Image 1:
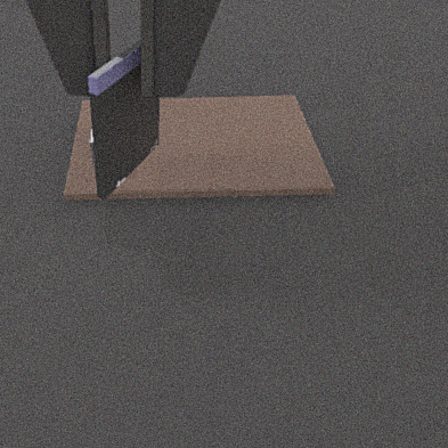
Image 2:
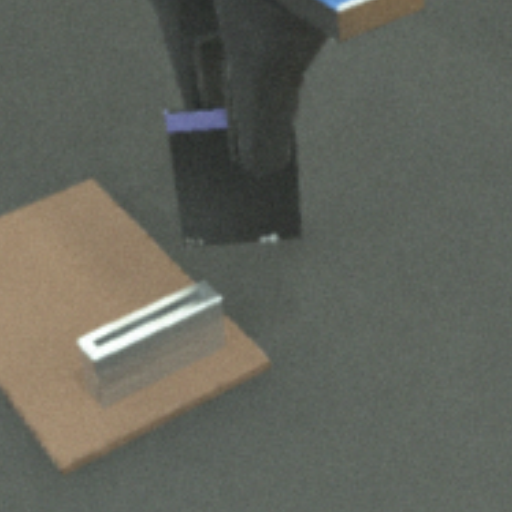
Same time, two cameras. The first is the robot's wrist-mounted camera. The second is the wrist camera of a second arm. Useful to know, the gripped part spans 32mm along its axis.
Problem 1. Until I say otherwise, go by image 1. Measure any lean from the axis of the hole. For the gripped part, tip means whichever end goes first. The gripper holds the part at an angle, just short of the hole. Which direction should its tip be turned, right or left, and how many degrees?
Right, 2 degrees
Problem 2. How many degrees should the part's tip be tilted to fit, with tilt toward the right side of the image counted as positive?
2°
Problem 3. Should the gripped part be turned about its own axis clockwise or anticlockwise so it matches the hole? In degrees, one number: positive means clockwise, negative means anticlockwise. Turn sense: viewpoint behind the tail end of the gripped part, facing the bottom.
-32
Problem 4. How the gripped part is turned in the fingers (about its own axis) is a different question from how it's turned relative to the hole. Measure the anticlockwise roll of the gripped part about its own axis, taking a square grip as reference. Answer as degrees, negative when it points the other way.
-32
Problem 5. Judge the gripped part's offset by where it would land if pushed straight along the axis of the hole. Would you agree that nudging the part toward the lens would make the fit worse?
Yes
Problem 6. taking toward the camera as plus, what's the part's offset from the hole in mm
+27.2 mm
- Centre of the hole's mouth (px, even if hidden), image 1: (105, 110)
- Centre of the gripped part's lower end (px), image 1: (130, 169)
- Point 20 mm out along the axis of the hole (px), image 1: (98, 48)
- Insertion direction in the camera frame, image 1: [0.03, 0.80, 0.59]
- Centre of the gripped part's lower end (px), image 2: (242, 240)
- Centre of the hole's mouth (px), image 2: (150, 317)
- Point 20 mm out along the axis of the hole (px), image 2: (139, 238)
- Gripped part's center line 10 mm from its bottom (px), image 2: (238, 201)
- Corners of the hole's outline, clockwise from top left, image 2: (90, 340), (201, 288), (208, 295), (97, 348)
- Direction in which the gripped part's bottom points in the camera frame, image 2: [0.05, 0.75, 0.66]
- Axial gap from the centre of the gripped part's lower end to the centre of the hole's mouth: 0.5 mm
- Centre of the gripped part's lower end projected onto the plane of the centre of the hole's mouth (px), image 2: (242, 241)
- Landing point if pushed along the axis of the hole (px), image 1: (130, 171)
